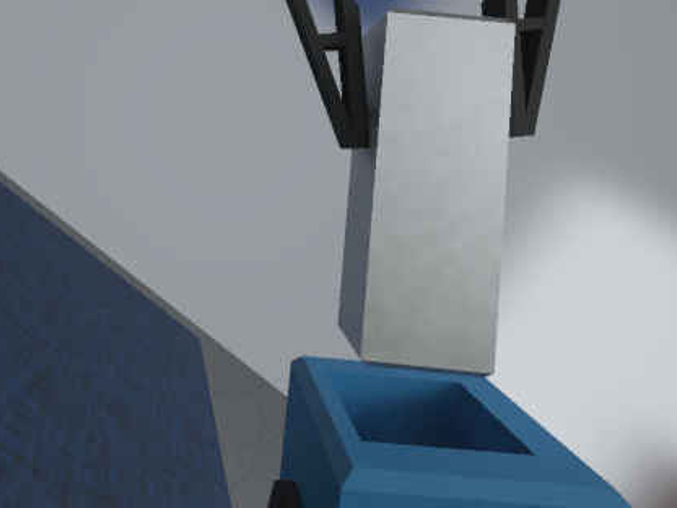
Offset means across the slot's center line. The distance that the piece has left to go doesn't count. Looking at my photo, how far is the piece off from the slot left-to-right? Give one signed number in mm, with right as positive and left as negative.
-2.1 mm
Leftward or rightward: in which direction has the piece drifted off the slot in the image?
Leftward
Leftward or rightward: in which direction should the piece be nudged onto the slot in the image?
Rightward
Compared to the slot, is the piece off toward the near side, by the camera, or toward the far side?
Toward the near side, 6.1 mm.
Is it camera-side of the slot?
Yes.
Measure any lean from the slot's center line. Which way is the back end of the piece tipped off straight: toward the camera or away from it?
The back end is tipped away from the camera.
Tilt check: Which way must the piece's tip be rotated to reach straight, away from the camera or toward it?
The tip must be rotated 2.5° away from the camera.
